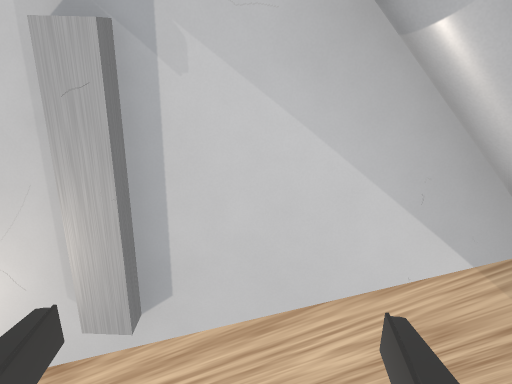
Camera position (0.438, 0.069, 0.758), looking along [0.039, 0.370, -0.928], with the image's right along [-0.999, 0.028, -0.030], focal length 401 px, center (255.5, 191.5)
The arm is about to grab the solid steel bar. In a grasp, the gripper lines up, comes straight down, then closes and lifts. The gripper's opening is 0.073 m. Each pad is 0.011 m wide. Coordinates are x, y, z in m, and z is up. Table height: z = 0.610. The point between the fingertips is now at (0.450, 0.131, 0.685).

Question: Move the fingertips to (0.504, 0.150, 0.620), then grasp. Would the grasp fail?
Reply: No

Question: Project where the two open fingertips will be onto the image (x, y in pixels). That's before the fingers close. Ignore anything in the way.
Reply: (18, 254) and (198, 257)

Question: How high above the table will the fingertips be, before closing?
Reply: 0.010 m

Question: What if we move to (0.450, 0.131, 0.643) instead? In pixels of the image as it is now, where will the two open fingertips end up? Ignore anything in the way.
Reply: (123, 235) and (347, 240)

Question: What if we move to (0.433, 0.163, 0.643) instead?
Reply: (186, 316) and (393, 321)

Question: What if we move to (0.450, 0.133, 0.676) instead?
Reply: (84, 307) and (374, 314)

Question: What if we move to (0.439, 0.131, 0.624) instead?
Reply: (172, 211) and (370, 214)

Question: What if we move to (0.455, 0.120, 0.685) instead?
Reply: (30, 283) and (364, 291)
